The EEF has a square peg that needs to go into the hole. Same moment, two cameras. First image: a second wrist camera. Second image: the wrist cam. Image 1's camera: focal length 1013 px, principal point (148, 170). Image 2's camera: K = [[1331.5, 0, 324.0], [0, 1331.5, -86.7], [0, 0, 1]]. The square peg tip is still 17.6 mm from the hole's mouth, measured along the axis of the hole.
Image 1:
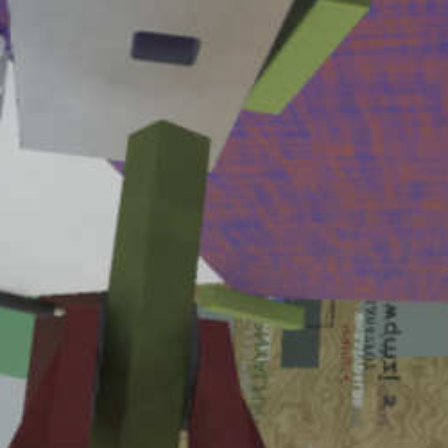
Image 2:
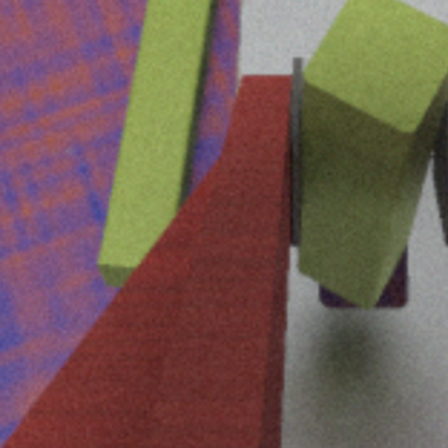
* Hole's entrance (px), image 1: (165, 49)
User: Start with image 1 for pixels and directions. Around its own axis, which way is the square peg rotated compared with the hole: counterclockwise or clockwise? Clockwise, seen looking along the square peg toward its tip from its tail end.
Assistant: Clockwise
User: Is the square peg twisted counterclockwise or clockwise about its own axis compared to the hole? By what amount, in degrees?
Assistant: Clockwise, 28.9°
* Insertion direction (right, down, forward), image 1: [0.09, -0.94, 0.32]
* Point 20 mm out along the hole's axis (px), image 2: (367, 208)
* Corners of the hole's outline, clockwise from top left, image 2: (319, 221), (406, 221), (409, 309), (319, 309)
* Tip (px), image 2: (352, 252)
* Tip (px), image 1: (169, 137)
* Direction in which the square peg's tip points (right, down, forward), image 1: [0.12, -0.92, 0.37]
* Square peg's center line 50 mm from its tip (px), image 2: (380, 79)
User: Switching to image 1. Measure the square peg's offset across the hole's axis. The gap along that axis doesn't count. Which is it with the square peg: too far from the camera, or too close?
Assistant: Too close to the camera, 4.3 mm.
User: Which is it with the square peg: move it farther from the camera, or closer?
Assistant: Move it farther from the camera, 4.3 mm.
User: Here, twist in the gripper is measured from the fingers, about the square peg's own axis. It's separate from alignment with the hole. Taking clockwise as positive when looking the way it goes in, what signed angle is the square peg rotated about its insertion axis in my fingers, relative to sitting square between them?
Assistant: 28.9°
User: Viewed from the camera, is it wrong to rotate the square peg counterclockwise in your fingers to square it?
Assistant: No
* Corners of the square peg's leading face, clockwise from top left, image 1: (126, 136), (161, 118), (213, 139), (176, 155)
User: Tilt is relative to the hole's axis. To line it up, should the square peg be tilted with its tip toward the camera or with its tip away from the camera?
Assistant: Tilt it 2.6° with its tip toward the camera.
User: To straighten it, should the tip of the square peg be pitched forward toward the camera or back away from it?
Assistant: The tip should be pitched forward toward the camera.
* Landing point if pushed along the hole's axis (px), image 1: (178, 38)
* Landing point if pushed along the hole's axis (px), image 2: (350, 299)
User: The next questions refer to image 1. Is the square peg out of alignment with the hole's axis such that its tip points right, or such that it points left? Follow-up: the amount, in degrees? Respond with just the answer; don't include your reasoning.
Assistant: Right, 1.4°
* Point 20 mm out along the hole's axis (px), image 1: (154, 159)
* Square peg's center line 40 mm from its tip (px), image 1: (139, 387)
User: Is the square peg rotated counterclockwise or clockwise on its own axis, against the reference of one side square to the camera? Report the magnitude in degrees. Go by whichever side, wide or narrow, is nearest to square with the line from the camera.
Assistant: Clockwise, 32.8°
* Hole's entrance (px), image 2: (363, 264)
